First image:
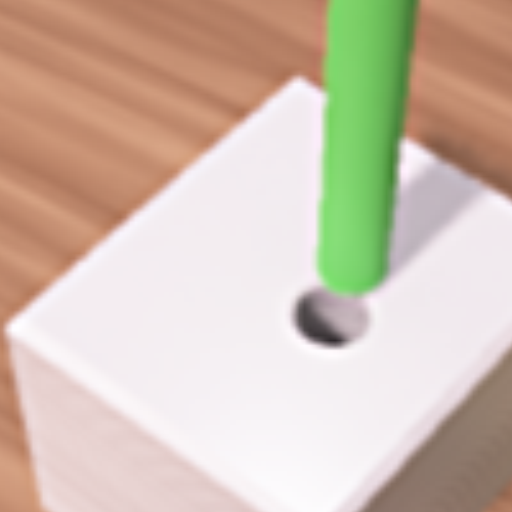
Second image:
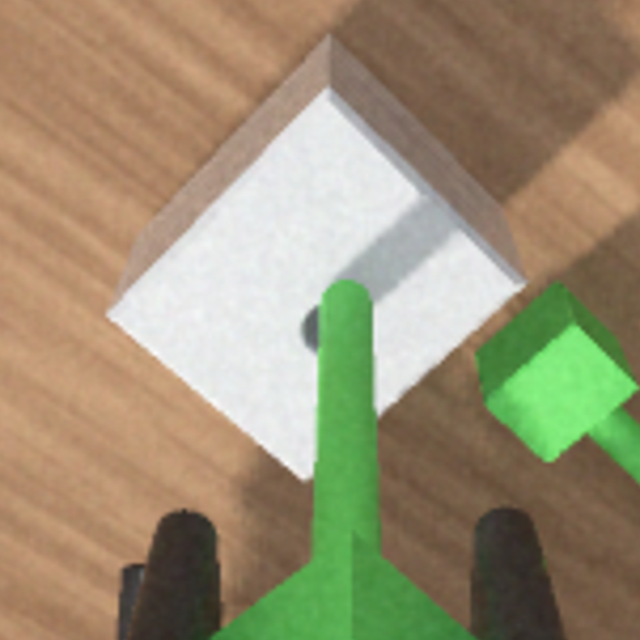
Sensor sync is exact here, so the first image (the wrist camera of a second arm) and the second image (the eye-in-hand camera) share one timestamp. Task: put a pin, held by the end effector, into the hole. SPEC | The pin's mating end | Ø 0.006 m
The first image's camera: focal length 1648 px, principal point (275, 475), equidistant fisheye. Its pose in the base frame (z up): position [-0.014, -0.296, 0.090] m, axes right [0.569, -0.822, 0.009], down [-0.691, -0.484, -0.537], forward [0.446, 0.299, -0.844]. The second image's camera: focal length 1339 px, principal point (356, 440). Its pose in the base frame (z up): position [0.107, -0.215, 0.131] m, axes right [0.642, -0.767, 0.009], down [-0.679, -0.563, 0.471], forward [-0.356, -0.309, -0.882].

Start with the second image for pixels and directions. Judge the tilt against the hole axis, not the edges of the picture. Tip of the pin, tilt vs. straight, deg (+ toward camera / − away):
4°

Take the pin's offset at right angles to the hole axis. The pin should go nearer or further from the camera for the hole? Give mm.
Further, 4.0 mm.

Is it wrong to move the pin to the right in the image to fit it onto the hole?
Yes

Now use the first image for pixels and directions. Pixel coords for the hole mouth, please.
(333, 312)

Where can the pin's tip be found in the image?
(351, 271)

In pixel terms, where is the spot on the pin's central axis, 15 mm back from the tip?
(361, 154)

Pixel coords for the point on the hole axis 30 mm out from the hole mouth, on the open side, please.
(349, 38)

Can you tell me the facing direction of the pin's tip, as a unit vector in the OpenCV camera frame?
[-0.01, 0.48, 0.87]

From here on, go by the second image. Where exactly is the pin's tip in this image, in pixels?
(346, 300)

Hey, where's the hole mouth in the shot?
(329, 330)

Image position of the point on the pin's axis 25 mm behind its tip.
(346, 407)

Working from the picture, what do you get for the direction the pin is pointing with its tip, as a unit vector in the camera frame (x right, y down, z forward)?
[-0.01, -0.52, 0.85]

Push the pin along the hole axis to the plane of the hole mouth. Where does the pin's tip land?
(346, 299)

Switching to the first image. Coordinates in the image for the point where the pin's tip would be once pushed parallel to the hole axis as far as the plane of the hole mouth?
(351, 273)

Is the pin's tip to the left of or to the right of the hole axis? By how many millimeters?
1.3 mm right

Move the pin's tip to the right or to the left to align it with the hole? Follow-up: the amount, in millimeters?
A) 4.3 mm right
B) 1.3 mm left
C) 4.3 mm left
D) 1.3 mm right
B
